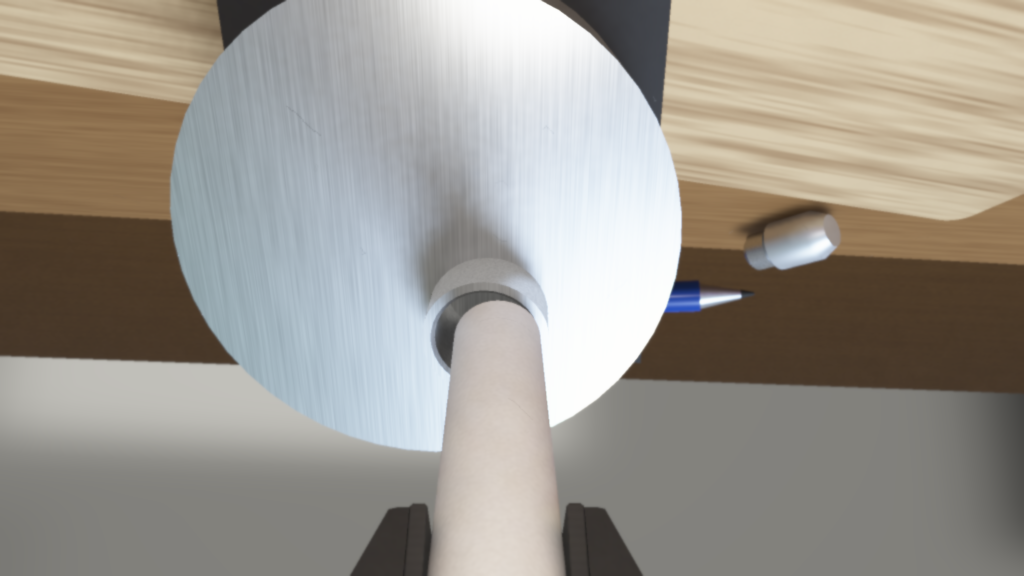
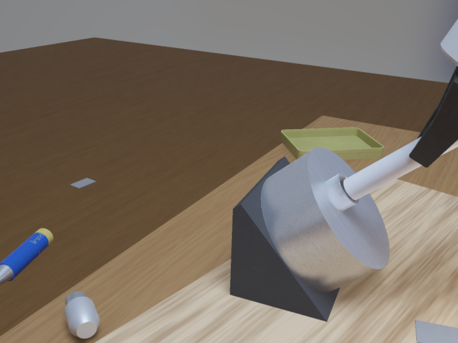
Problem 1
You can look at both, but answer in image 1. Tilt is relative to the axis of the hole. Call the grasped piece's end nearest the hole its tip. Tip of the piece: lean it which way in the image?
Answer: Right
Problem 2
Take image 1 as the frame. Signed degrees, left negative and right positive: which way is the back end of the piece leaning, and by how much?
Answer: +2°
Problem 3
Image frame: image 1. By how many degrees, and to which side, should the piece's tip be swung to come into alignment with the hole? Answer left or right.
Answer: 2 degrees, right
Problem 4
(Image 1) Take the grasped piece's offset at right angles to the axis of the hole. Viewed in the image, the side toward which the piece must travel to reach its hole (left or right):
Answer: Left
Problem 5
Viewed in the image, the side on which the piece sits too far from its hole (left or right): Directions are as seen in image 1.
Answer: Right
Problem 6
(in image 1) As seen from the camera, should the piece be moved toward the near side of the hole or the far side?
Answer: far
